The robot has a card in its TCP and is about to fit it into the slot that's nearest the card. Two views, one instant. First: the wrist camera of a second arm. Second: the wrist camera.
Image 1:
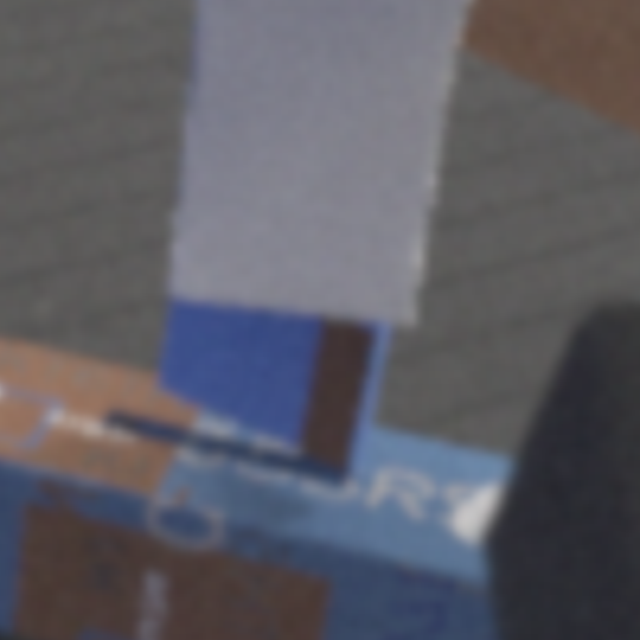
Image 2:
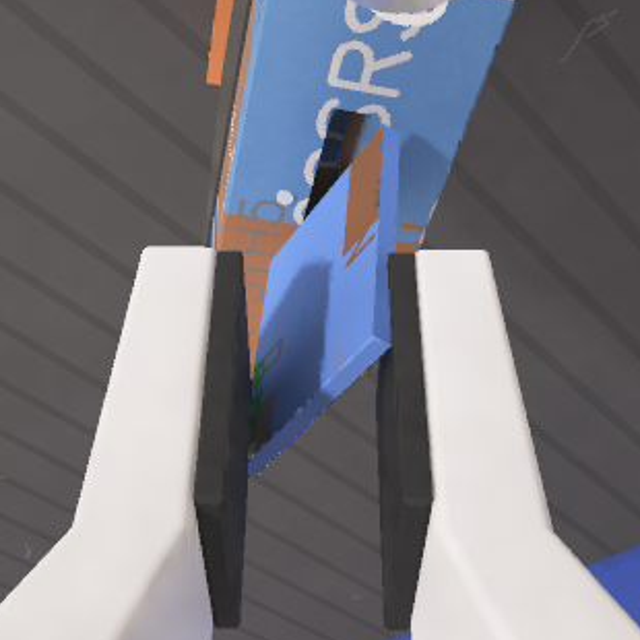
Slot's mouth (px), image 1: (224, 446)
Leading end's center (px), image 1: (256, 428)
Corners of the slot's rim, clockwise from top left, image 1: (110, 407), (353, 467), (344, 487), (97, 427)
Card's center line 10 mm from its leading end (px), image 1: (271, 341)
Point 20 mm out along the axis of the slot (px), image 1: (247, 276)
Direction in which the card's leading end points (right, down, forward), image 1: [-0.10, 0.91, 0.39]
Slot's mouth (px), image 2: (326, 203)
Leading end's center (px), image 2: (331, 200)
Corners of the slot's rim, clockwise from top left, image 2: (332, 107), (372, 115), (321, 283), (287, 278)
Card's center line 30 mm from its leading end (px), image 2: (310, 397)
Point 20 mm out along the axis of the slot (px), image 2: (327, 326)
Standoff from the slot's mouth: 3.0 mm
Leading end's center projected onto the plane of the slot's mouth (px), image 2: (330, 183)
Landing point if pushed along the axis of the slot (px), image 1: (252, 453)
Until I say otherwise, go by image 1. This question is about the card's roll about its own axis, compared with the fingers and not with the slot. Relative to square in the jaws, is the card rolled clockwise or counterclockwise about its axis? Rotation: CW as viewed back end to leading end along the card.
Clockwise
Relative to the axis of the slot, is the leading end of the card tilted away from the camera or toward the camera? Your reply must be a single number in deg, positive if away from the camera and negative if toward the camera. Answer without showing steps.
-4
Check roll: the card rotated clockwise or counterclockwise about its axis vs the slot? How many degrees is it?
Clockwise, 20 deg
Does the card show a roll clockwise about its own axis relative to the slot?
Yes
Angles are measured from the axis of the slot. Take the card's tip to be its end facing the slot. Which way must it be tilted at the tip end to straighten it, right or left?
right
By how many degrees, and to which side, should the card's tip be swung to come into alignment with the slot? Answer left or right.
2 degrees, right
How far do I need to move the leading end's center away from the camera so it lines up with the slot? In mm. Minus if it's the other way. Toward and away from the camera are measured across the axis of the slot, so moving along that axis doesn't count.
+0.4
